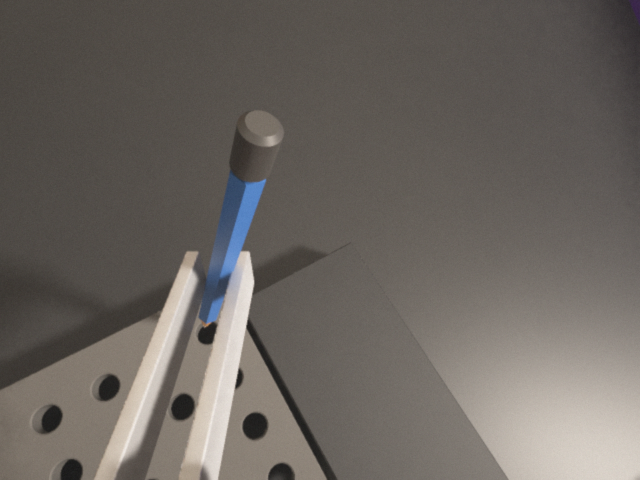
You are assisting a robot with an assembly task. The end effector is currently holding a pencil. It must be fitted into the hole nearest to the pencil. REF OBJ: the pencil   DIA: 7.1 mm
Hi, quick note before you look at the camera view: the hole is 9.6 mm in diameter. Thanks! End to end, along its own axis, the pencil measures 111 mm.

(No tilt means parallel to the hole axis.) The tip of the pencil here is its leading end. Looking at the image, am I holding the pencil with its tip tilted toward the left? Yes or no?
Yes

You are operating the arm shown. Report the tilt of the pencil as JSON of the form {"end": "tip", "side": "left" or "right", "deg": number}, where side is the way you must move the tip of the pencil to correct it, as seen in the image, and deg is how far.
{"end": "tip", "side": "right", "deg": 9}

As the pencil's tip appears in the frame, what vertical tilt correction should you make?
Tip tilted up
